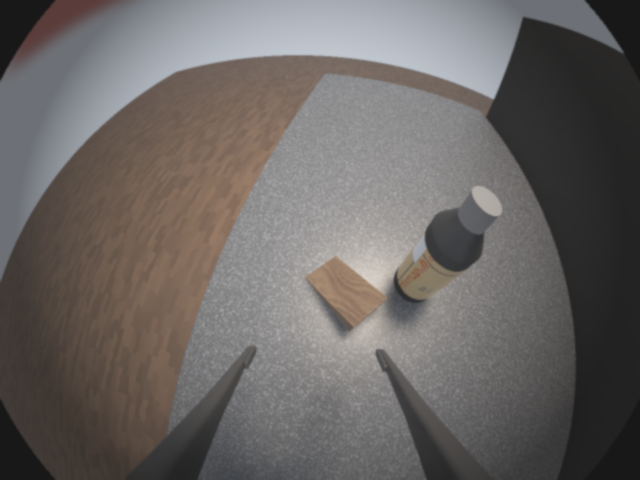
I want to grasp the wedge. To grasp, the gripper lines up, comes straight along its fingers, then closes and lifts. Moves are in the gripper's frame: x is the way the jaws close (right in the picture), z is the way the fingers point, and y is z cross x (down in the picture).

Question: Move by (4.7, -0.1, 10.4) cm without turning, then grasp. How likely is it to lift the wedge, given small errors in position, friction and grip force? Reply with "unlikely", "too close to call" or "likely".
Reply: too close to call

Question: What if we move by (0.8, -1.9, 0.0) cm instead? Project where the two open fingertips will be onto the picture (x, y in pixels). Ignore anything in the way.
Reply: (267, 322) and (392, 323)

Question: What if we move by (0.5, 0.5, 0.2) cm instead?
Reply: (265, 354) and (380, 356)

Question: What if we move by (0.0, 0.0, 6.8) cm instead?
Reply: (276, 310) and (357, 312)

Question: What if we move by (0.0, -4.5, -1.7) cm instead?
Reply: (242, 288) and (392, 292)

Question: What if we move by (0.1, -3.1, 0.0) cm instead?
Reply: (254, 303) and (382, 306)

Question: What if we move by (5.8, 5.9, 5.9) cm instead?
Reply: (337, 371) and (410, 365)

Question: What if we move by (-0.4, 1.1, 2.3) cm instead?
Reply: (260, 344) and (361, 348)

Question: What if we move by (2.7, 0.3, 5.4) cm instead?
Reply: (305, 321) and (390, 320)
